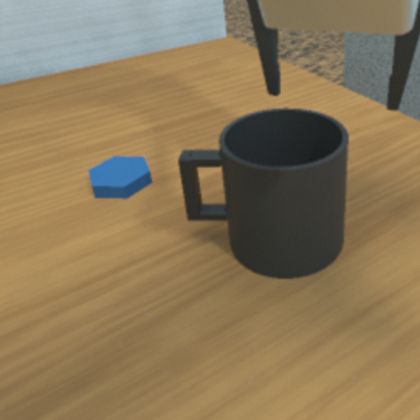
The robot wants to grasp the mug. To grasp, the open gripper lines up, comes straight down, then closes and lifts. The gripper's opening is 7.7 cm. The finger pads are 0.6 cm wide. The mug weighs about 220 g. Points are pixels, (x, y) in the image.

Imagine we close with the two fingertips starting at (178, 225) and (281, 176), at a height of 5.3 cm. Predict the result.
It's held firmly, and lifts cleanly.
